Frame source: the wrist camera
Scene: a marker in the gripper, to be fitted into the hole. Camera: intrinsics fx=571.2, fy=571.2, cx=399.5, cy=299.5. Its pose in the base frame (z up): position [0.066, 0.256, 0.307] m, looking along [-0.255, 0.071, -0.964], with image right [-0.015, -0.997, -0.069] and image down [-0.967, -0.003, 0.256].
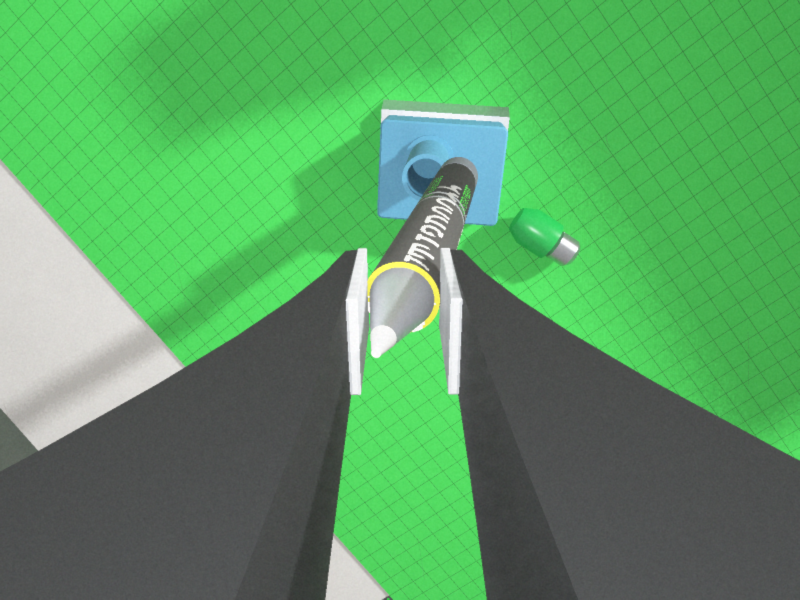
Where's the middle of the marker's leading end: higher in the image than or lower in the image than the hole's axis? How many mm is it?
Higher, 2.4 mm
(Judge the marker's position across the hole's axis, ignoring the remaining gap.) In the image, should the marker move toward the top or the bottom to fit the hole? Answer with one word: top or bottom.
bottom
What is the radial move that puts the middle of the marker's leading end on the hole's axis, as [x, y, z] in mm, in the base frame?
[-2.0, 12.9, -0.4]
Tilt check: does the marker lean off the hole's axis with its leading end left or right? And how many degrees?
Right, 6°
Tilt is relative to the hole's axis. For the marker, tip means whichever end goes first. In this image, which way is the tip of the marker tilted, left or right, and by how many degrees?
Right, 6 degrees
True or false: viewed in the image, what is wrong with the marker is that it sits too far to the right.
True
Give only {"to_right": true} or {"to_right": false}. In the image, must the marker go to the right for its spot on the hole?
{"to_right": false}
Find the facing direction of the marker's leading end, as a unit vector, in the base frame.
[0.15, -0.12, -0.98]
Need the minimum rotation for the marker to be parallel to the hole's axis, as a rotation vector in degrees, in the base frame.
[6, 0, 1]
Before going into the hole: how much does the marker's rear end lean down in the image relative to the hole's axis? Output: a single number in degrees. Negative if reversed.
1
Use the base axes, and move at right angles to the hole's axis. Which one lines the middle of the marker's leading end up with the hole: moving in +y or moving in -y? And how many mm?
+y, 12.9 mm
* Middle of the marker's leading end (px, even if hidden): (458, 176)
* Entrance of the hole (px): (425, 178)
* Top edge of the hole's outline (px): (426, 158)
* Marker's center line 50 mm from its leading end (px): (443, 208)
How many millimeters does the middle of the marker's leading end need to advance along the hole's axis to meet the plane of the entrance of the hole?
Unclear when looking along the axis: probably 4 to 28 mm. A look from the side would help.
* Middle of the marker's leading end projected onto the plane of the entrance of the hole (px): (458, 172)
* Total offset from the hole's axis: 13.0 mm
